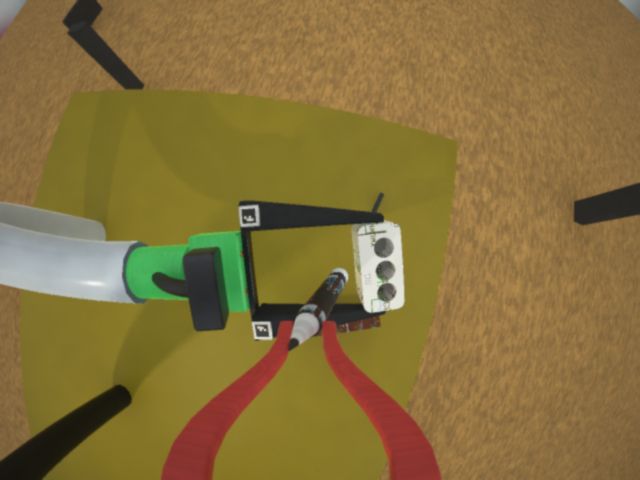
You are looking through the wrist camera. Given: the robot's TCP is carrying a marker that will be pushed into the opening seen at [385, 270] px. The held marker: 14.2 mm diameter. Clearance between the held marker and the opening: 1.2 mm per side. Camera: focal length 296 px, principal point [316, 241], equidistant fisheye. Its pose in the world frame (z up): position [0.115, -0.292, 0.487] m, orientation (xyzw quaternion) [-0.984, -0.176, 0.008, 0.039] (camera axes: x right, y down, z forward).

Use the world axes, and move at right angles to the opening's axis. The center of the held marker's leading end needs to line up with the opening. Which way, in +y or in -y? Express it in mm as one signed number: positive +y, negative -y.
17

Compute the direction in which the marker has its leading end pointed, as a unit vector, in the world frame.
[0.15, 0.28, -0.95]

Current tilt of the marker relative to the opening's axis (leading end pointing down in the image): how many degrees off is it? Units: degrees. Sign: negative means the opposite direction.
0

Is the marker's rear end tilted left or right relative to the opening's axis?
left

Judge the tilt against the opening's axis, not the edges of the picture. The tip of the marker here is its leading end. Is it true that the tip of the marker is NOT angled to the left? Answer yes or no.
yes

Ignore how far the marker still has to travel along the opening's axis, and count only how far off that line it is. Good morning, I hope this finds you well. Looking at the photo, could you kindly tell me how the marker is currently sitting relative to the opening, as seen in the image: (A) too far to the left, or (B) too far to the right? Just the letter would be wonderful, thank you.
A

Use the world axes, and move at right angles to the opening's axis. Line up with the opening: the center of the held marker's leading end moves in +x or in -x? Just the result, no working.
+x

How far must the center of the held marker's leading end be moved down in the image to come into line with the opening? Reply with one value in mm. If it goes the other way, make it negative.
-4

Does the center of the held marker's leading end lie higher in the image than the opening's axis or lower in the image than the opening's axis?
lower

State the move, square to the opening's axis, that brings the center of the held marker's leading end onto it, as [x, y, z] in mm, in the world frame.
[34.0, 16.7, 0.5]
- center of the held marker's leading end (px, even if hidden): [339, 276]
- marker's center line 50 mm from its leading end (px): [326, 295]
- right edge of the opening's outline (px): [395, 270]
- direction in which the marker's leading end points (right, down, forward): [0.24, -0.13, 0.96]
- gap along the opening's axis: 2 mm
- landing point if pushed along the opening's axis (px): [339, 275]
